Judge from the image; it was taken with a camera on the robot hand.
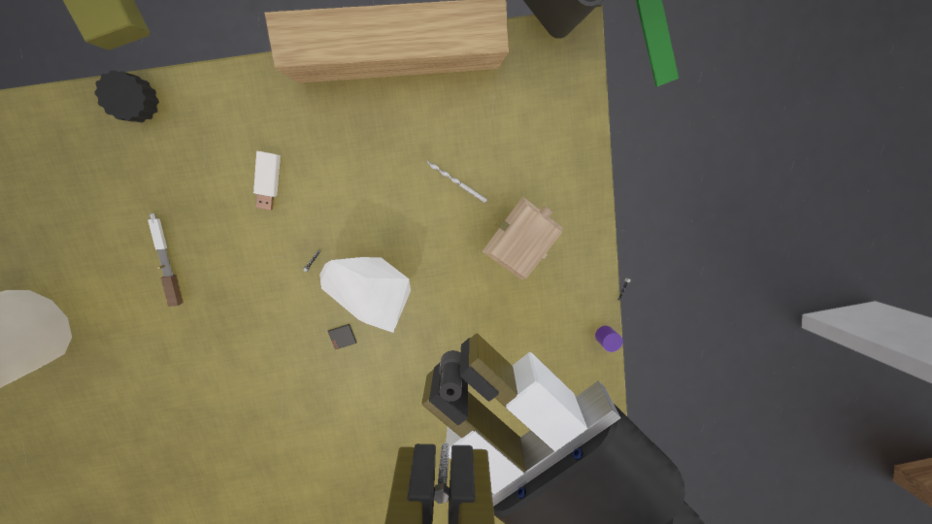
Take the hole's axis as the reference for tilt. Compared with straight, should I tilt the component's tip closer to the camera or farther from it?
Closer to the camera.

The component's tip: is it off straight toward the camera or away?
Away, by 5°.

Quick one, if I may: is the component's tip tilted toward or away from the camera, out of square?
Away

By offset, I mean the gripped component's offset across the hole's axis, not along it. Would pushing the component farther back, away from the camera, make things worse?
Yes
